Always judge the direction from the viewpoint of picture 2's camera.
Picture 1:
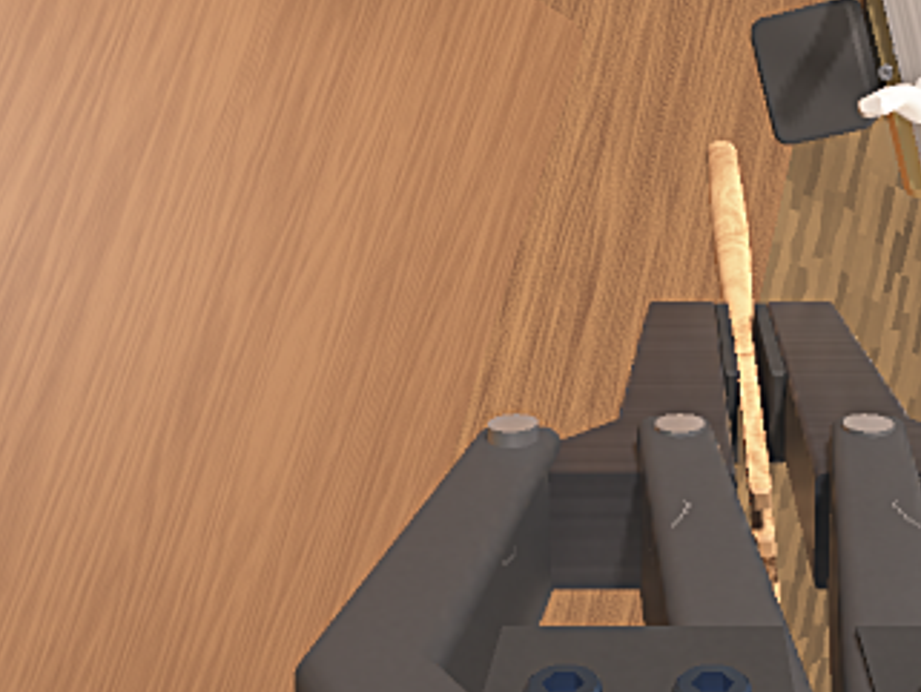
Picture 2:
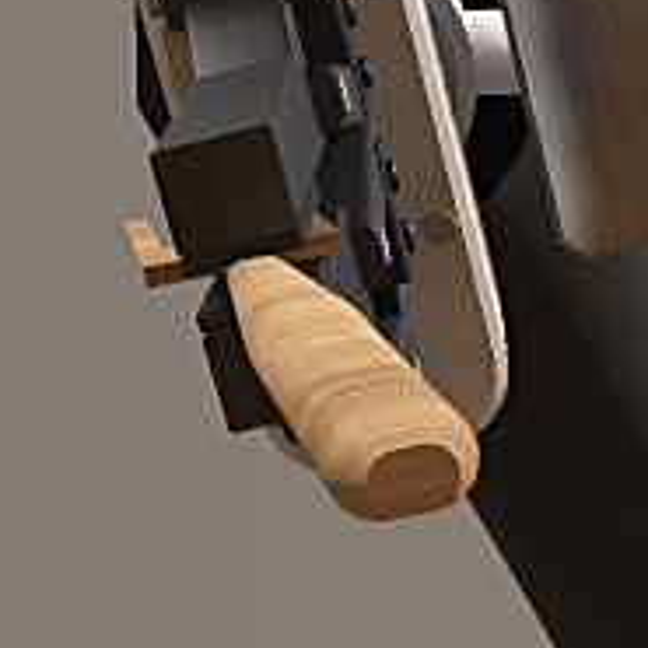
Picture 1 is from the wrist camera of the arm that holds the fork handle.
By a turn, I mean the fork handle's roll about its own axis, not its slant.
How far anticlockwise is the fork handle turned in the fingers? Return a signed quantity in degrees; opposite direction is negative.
-5
